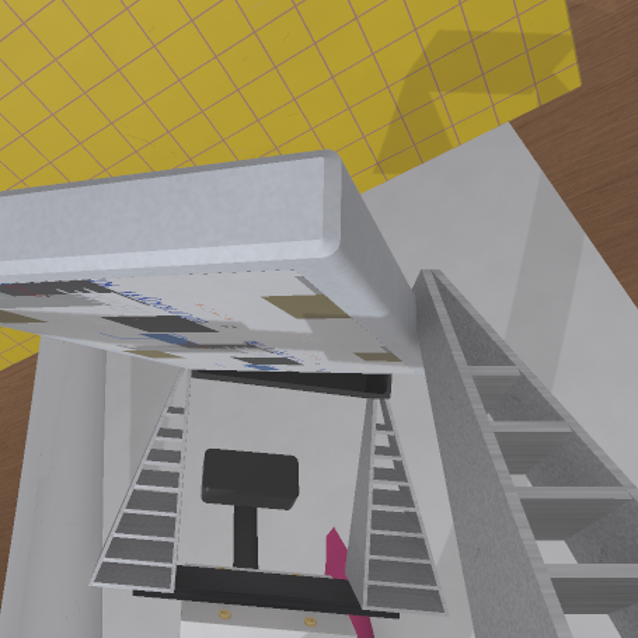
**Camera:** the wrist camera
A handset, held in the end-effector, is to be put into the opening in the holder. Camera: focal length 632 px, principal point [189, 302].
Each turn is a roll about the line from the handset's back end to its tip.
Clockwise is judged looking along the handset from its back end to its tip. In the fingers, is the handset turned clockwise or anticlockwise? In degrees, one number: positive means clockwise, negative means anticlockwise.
4

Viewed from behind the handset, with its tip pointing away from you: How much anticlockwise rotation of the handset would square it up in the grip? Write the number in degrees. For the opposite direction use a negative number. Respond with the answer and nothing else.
4

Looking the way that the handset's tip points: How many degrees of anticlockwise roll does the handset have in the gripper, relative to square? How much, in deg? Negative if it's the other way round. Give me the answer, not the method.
-4
